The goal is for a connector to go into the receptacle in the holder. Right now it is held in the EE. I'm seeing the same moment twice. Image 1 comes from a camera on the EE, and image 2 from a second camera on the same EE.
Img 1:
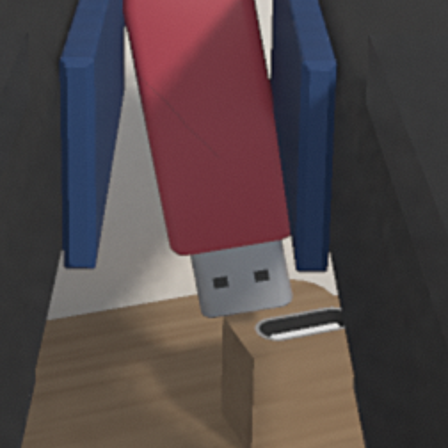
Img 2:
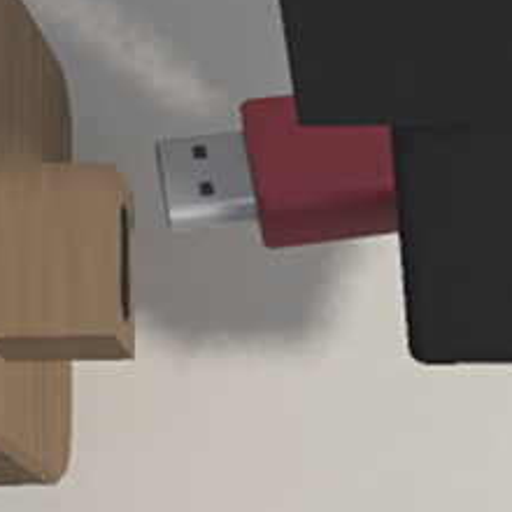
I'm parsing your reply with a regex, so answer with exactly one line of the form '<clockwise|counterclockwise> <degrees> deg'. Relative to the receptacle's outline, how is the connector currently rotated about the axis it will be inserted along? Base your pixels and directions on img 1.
clockwise 20 deg

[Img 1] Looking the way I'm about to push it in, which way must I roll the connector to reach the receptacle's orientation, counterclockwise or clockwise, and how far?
Counterclockwise, 20°.

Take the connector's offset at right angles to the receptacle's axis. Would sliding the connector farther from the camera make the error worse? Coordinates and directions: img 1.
No

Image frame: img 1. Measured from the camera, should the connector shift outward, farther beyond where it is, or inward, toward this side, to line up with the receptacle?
Outward

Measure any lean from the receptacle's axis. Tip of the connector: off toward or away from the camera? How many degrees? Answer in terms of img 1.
Toward, 3°

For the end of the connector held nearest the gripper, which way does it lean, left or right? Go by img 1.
left

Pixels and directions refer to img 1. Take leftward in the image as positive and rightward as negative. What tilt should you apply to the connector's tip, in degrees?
11°

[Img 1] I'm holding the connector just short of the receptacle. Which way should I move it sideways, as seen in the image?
Right.

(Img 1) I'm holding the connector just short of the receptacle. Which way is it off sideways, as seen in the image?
Left.

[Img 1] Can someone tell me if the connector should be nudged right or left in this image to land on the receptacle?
It should be nudged right.
